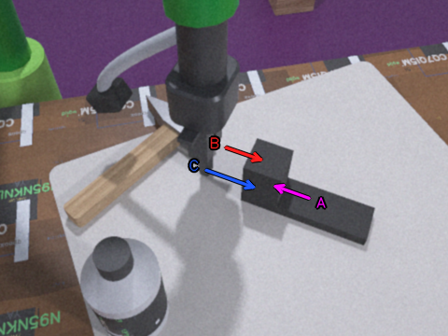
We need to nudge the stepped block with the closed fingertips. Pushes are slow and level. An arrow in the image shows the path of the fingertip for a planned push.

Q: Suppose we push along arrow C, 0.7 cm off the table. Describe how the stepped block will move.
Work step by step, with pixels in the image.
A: The push goes from [206, 170] to [253, 187].
In the image, it goes mostly right.
The center of mass is at [286, 187]. Projected to the push's height, it's at [284, 195].
The push's line passes through the center of mass.
Pushing right, through the center of mass, slides it with almost no turn.
Answer: It slides along with almost no turn.
